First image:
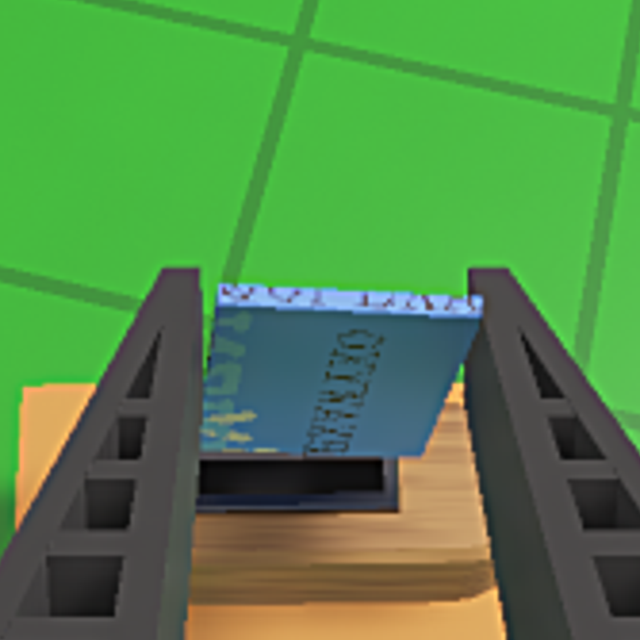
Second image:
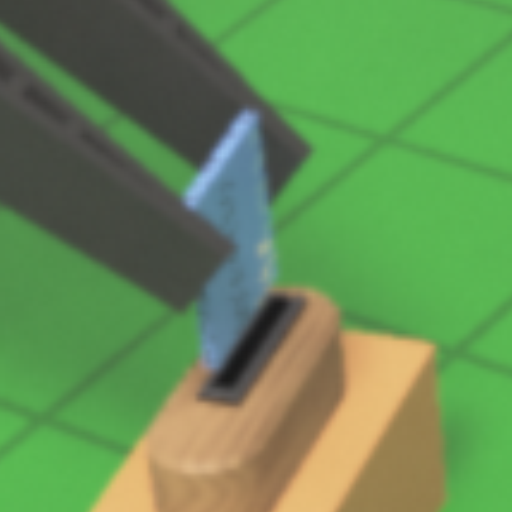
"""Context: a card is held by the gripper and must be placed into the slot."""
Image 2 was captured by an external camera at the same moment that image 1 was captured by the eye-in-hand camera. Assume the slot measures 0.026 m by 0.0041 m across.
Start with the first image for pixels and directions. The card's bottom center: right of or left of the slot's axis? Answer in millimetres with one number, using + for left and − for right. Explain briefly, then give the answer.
Bottom at x=309, y=445, slot at x=265, y=476
Gap along the axis ≈ 7.0 mm
Pushed straight in, it lands at x=305, y=470
Its miss has a component of 38.9 px right
Scale that way ≈ 9.13 px/mm
Offset = 38.9 / 9.13 = 4.3 mm
So: -4.3

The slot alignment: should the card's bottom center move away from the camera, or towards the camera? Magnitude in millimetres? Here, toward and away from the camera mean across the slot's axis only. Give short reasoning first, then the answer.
The first image: bottom at x=309, y=445, slot at x=265, y=476
The second image: bottom at x=241, y=321, slot at x=252, y=342
Let g be the gap along the axis, d the offset away from the first image's camera, and s the offset to the right in the first image
s ≈ 4.3 mm
In the first image it looks 3.6 mm out along the axis: 0.37 g + 0.93 d - 0.03 s = 3.6
In the second image it looks 3.4 mm out along the axis: 0.82 g - 0.31 d - 0.48 s = 3.4
Solving: g = 7.1 mm, d = 1.2 mm
So: towards, 1.2 mm

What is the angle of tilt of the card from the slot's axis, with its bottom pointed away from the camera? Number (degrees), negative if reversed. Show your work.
If it were straight, the card would be seen about 23° from end-on
It's seen about 25° from end-on
Its back end leans 25 - 23 = 2° away from the camera, so its bottom points towards the camera
So: -2

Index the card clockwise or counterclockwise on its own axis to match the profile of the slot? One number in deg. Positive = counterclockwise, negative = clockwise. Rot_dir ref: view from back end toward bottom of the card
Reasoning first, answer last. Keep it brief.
Across its bottom, its midline runs from x=196, y=440 to x=420, y=450
Matched to the slot, that would run from x=196, y=443 to x=420, y=447
So it's rolled about 2° clockwise
So: 2

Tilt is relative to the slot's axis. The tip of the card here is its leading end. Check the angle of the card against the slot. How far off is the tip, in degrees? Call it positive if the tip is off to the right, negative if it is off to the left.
-4°
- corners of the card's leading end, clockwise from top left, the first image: x=196, y=431, x=420, y=441, x=421, y=459, x=195, y=449
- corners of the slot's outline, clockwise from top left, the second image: x=270, y=295, x=294, y=298, x=233, y=390, x=209, y=386
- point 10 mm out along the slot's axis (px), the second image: x=246, y=290
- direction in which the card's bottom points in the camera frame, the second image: [0.11, 0.75, 0.65]
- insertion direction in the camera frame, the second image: [0.11, 0.80, 0.59]
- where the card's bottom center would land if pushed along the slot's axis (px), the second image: x=245, y=358

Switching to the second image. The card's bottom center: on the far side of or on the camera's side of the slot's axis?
camera's side
